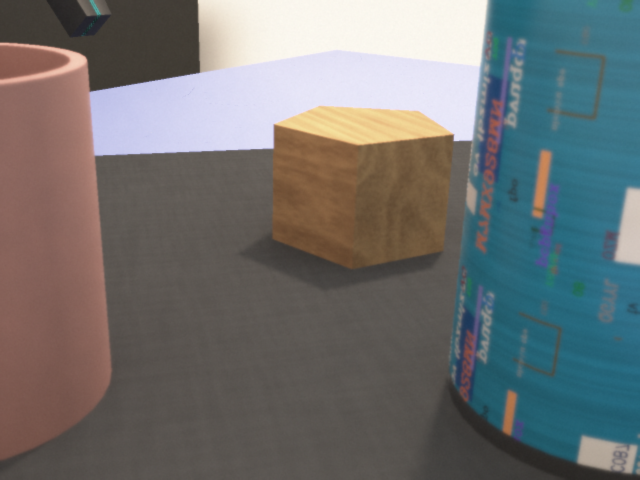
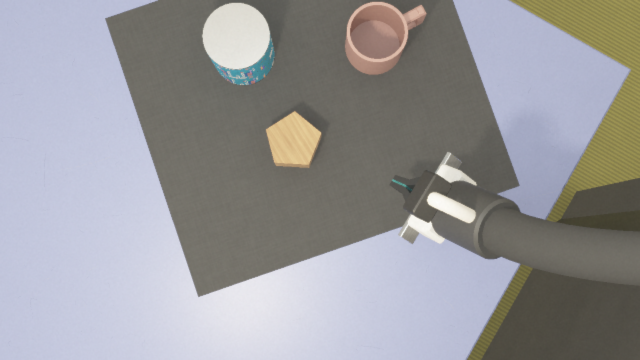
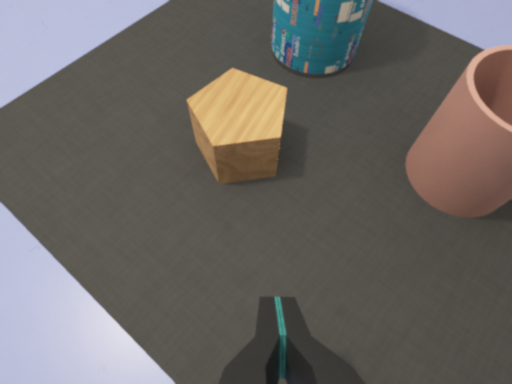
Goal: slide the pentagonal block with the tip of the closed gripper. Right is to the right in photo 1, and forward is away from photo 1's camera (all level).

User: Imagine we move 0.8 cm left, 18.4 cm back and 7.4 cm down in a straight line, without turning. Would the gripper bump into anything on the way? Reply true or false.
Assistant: true
